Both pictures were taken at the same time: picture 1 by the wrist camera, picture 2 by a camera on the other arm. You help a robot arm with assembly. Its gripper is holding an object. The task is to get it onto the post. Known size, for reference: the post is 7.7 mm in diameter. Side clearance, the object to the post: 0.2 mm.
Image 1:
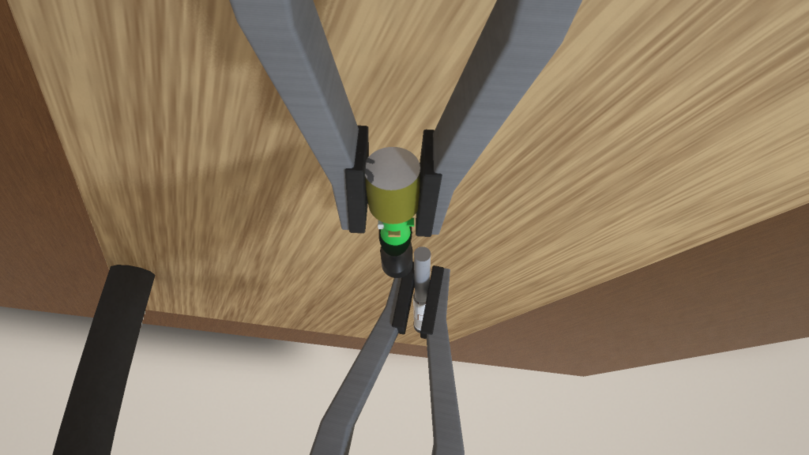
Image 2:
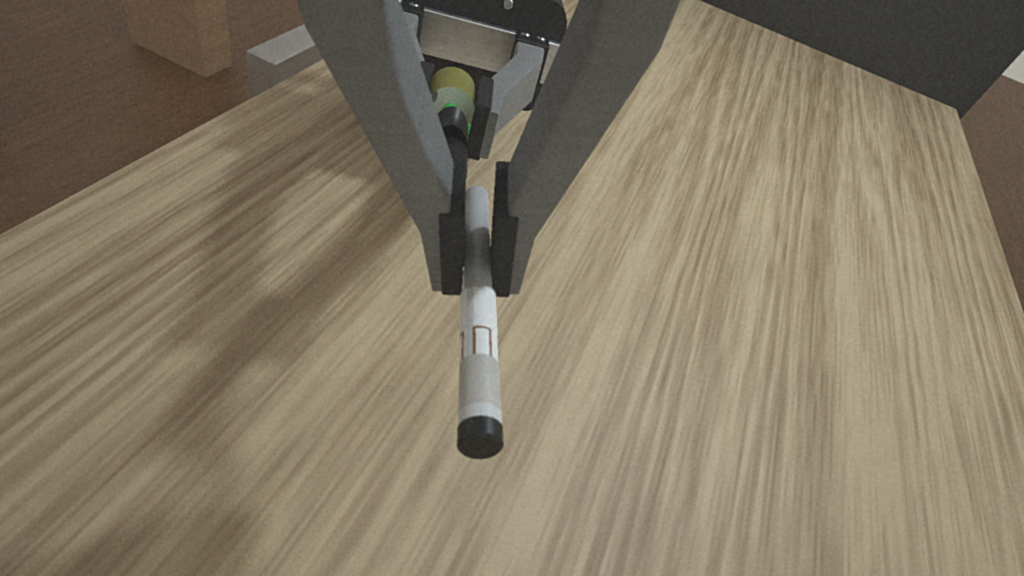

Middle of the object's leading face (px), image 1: [397, 264]
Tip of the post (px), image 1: [422, 254]
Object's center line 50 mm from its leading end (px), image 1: [393, 197]
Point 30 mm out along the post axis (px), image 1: [422, 217]
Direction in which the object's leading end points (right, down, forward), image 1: [0.01, 0.54, 0.84]
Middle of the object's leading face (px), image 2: [445, 174]
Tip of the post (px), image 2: [476, 195]
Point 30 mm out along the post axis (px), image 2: [475, 149]
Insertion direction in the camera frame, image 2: [0.05, 0.68, -0.73]
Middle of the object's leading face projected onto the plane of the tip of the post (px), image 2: [445, 174]
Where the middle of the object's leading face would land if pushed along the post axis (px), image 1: [397, 264]
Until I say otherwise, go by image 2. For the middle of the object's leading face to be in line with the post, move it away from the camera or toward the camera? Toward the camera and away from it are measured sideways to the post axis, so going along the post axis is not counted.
Away
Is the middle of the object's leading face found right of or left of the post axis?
Left
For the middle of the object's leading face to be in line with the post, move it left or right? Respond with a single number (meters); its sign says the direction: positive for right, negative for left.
0.010
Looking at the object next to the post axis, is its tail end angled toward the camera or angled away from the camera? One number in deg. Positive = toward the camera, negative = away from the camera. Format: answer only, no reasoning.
-1
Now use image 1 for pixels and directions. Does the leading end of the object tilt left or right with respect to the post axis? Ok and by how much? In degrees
Left, 1°
